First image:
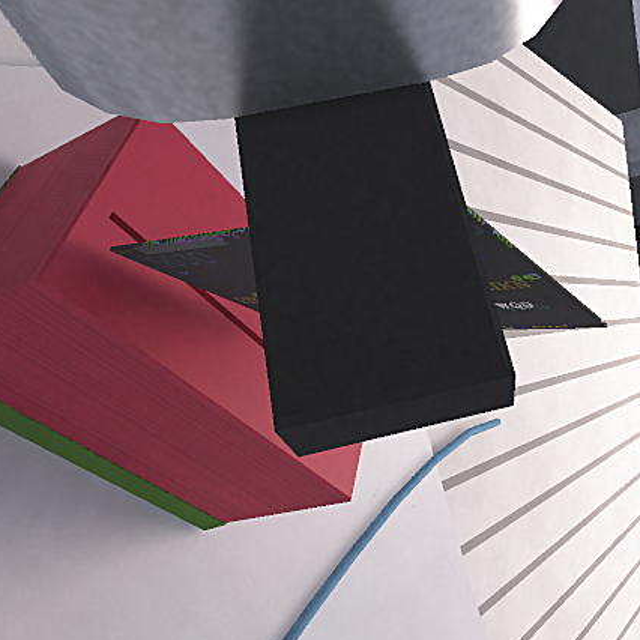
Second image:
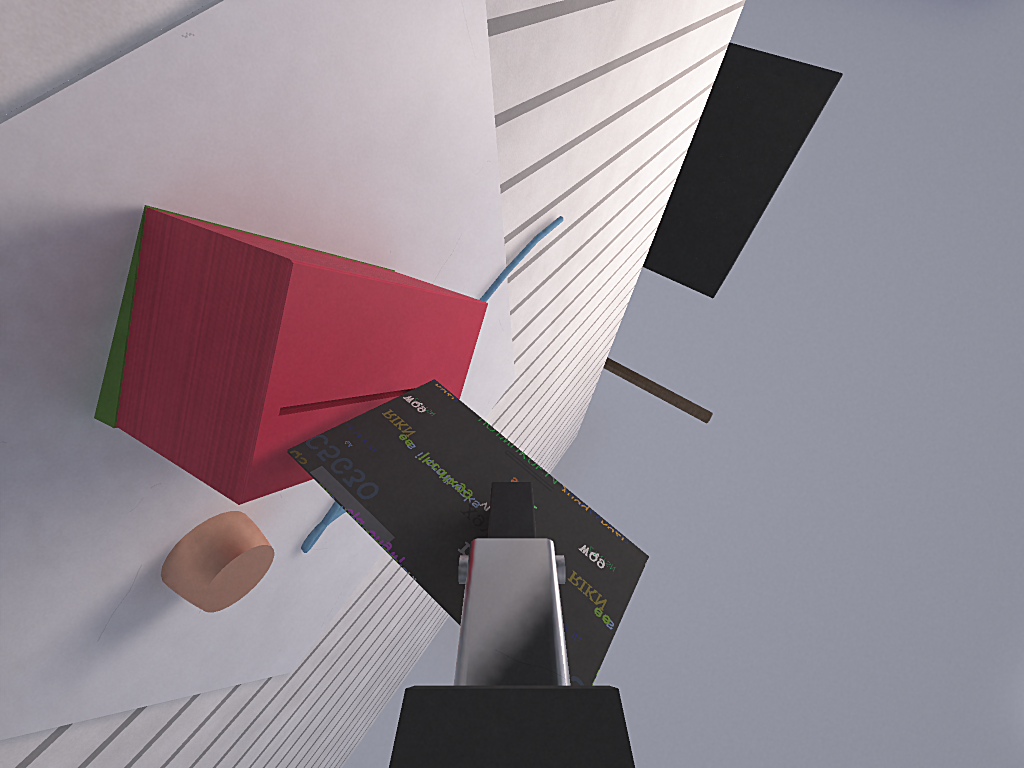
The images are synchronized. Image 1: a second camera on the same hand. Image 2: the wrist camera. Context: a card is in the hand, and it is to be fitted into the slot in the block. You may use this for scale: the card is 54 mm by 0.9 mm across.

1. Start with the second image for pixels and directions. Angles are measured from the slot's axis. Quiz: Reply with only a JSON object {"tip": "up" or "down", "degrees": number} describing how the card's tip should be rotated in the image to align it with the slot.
{"tip": "down", "degrees": 15}
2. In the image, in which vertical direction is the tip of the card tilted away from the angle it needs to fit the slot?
Up
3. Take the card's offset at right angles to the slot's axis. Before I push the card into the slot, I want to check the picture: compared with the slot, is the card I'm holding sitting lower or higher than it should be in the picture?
lower
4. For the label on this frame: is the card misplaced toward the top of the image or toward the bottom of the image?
Bottom
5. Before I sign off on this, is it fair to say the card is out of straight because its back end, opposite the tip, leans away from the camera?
Yes
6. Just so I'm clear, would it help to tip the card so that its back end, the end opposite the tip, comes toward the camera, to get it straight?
Yes
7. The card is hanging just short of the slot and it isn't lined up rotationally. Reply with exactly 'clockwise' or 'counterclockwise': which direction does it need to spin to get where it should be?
clockwise
